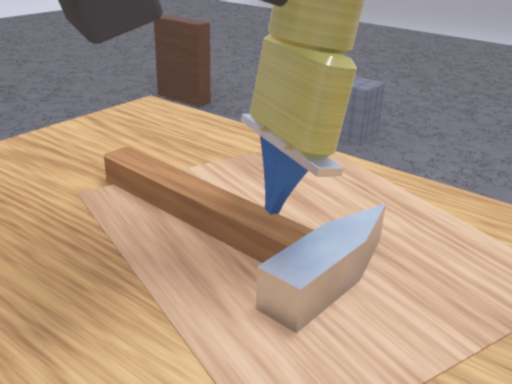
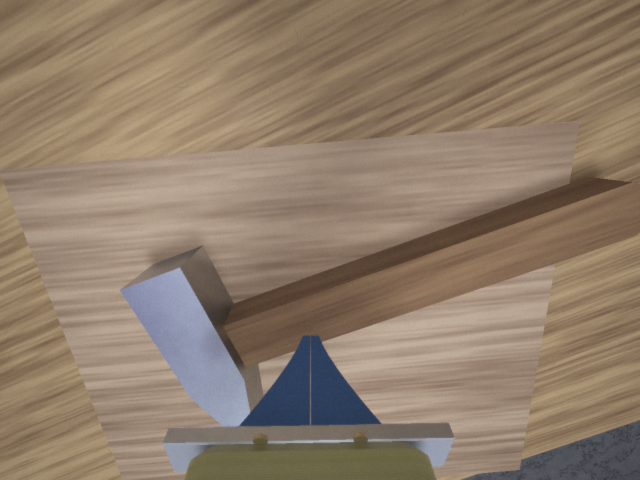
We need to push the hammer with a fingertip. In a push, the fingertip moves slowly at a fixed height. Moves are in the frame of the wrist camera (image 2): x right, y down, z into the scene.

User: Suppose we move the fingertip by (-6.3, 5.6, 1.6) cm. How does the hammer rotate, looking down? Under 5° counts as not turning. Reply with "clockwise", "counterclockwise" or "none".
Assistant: clockwise
